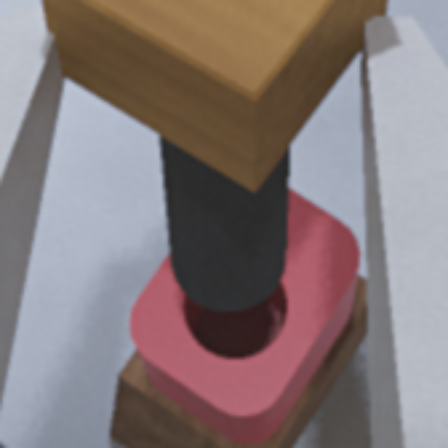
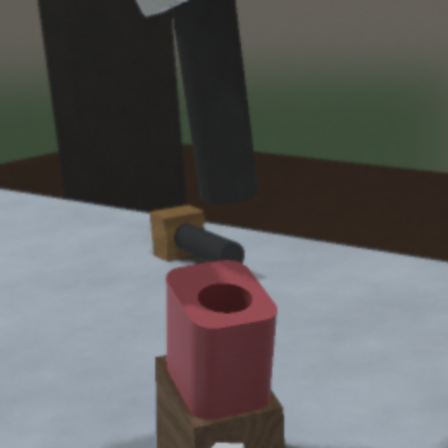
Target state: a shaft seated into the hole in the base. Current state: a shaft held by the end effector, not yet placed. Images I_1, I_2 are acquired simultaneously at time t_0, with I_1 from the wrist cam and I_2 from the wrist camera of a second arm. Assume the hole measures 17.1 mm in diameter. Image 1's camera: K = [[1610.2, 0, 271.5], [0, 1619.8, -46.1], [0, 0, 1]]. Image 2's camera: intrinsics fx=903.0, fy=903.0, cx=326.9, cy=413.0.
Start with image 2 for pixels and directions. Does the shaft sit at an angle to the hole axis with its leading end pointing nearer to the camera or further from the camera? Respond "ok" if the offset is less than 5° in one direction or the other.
nearer
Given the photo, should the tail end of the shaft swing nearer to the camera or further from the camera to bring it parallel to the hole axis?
nearer
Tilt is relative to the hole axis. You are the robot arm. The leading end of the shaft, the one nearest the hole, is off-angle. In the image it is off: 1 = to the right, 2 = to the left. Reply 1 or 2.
1
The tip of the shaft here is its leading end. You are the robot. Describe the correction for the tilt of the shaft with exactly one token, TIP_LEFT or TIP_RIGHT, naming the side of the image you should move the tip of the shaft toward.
TIP_LEFT
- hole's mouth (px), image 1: (235, 306)
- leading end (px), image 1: (228, 256)
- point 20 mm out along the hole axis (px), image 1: (231, 278)
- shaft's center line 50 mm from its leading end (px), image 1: (223, 66)
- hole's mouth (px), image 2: (225, 297)
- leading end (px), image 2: (229, 194)
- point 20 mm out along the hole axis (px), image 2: (227, 240)
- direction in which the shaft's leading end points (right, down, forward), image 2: [0.08, 0.84, 0.54]
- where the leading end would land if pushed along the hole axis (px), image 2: (225, 298)
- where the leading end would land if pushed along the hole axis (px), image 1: (235, 307)
